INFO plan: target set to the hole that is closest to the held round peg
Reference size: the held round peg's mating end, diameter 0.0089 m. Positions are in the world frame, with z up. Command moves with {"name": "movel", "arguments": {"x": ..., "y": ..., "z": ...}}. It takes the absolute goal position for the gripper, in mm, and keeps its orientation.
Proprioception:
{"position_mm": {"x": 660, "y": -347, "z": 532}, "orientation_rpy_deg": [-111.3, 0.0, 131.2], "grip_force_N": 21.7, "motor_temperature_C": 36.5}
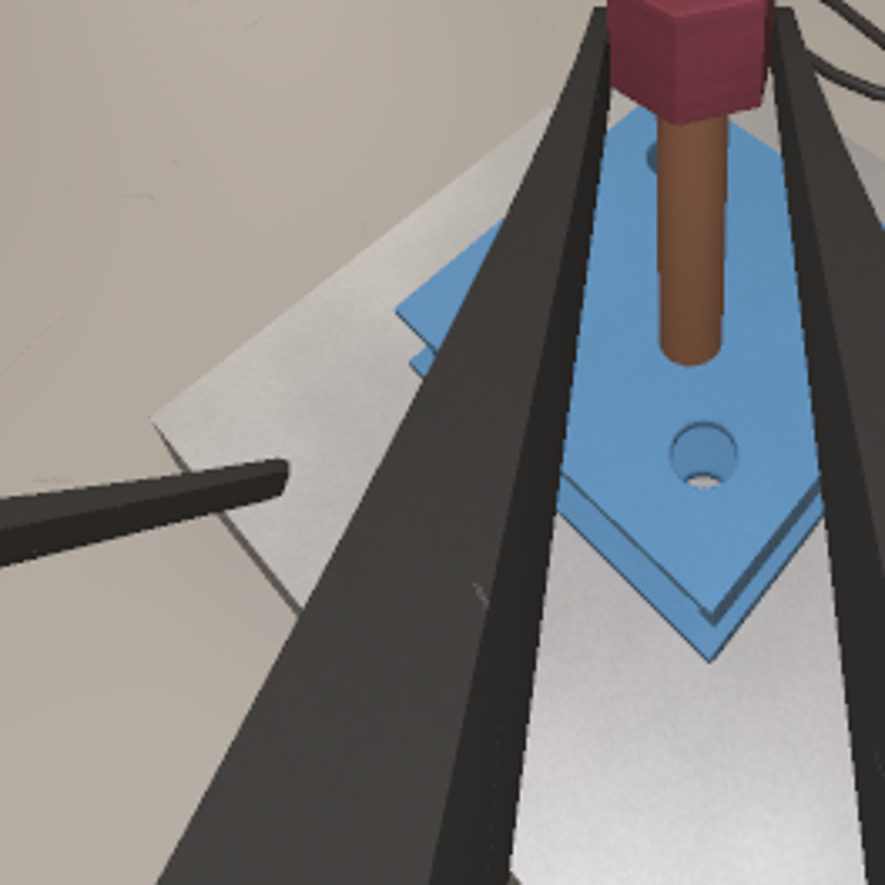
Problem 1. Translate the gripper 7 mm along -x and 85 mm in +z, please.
{"name": "movel", "arguments": {"x": 653, "y": -347, "z": 617}}
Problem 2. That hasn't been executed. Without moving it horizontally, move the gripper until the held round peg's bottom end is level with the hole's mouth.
{"name": "movel", "arguments": {"x": 660, "y": -347, "z": 508}}
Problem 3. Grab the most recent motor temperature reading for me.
36.5 C
